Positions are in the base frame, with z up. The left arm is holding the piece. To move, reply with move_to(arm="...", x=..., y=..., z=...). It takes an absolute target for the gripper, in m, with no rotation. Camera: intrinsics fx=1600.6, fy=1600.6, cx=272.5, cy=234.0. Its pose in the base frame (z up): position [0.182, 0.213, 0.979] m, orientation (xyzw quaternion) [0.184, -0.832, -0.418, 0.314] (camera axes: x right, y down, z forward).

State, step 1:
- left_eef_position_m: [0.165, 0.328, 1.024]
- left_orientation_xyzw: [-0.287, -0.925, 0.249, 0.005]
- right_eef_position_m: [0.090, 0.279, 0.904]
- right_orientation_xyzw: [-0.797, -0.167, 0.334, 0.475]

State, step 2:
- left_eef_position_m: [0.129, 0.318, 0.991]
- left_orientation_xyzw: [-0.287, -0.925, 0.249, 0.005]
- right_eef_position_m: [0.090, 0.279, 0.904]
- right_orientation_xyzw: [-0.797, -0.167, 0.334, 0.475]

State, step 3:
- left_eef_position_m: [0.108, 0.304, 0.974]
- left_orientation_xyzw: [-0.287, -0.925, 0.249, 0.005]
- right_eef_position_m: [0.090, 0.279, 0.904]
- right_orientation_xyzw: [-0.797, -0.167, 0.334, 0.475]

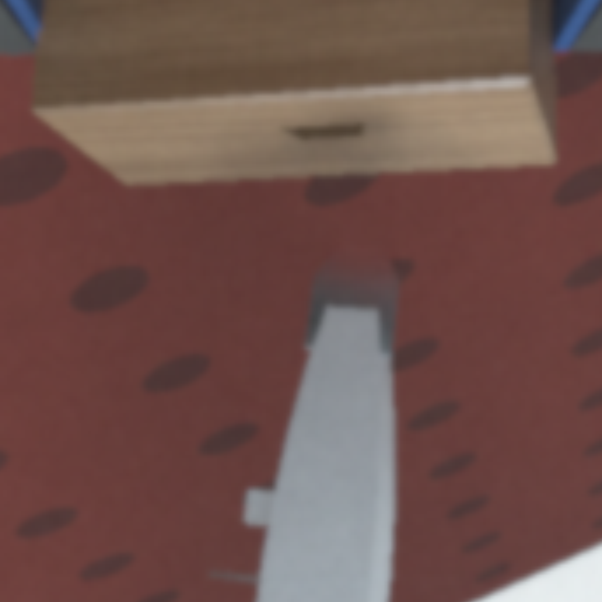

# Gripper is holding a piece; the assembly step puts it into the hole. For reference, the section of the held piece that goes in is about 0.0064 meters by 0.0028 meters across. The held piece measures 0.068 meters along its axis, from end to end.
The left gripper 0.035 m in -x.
move_to(arm="left", x=0.073, y=0.304, z=0.974)
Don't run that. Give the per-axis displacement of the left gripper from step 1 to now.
[-0.057, -0.024, -0.050]
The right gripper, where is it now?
[0.090, 0.279, 0.904]
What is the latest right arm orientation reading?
[-0.797, -0.167, 0.334, 0.475]
